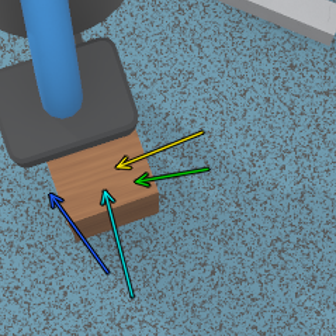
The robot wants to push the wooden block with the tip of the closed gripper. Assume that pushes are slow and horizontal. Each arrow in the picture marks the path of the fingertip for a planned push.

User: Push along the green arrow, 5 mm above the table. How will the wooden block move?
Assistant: It slides along with almost no turn.
